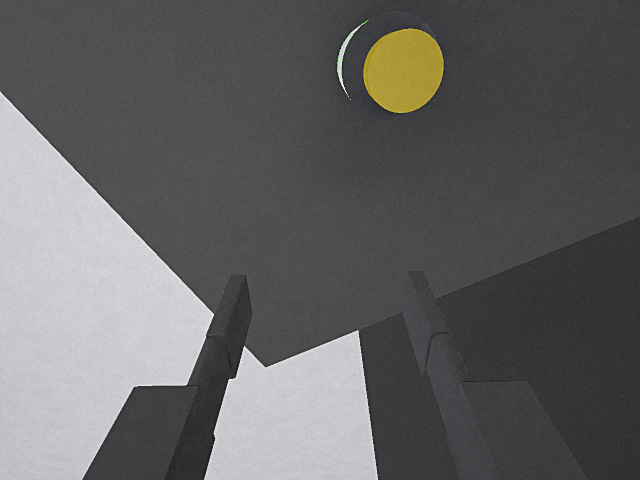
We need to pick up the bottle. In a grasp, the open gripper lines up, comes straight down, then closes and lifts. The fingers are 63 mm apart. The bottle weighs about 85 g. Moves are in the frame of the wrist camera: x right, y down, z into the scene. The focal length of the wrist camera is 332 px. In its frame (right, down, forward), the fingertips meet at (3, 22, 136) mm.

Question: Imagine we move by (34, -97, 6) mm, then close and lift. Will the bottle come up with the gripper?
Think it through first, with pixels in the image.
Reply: Open fingertips: (331, 65) and (479, 60)
Their height above the table: 74 mm
Way in: clear.
The fingers overlap it by 23 mm from their tips.
Width at the pads: 34 mm
Once gripped, the pads press on it about 30° from head-on.
Weight: about 85 g
Center of mass: (382, 67), 3 mm horizontally from the middle of where it's gripped
The pads can hold that.
Answer: Yes

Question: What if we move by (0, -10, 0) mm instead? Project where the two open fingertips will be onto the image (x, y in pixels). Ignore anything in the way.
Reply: (249, 271) and (403, 267)

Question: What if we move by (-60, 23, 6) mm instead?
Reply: (112, 345) and (258, 343)

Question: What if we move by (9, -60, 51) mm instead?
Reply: (284, 174) and (396, 171)

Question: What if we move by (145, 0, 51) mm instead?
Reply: (525, 279) and (638, 277)

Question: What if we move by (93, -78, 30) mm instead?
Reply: (447, 129) and (574, 126)

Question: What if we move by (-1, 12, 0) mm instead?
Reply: (248, 323) and (402, 320)

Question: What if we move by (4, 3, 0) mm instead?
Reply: (258, 301) and (412, 298)

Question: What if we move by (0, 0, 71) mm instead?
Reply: (273, 276) and (374, 274)
